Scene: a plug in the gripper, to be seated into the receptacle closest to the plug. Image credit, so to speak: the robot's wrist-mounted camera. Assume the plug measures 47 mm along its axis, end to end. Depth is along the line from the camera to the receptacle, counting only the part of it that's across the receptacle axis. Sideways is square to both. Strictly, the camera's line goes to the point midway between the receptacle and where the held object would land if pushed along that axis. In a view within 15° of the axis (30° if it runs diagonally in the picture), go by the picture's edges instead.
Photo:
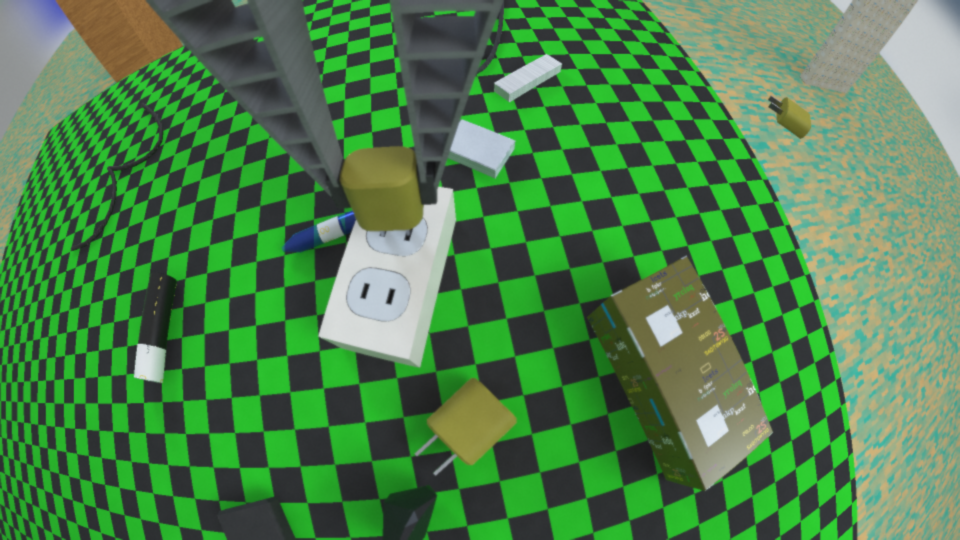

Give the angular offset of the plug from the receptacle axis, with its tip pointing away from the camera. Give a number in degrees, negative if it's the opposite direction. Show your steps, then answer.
Tip at [396, 230]
30 mm back along its center line: [384, 191]
If it were straight, that would be at [382, 198]
The difference has a component of 5.9 px further from the camera
At about 1.93 px/mm, that's 5.9 / 1.93 = 3.1 mm
Its top leans asin(3.1 / 30) = 6° that way, so its tip points nearer to the camera
=> -6

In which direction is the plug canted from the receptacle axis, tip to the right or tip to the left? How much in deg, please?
4° left

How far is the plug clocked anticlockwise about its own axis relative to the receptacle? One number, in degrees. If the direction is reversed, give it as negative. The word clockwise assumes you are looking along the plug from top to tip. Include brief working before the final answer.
Across its tip, its midline runs from [382, 231] to [410, 230]
Matched to the receptacle, that would run from [382, 228] to [410, 233]
So it's rolled about 13° anticlockwise
=> +13

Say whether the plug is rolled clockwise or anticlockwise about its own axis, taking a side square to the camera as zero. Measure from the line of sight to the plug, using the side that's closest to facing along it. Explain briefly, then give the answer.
Across its tip, its midline runs from [382, 231] to [410, 230]
Square to the camera, that would run from [382, 235] to [410, 226]
So it's rolled about 18° clockwise
=> clockwise

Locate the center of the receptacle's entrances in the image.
[396, 231]

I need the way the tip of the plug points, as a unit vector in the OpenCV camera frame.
[-0.02, 0.47, 0.88]

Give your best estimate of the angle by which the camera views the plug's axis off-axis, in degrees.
35

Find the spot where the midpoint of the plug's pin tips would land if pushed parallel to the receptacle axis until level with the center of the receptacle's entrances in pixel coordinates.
[396, 231]
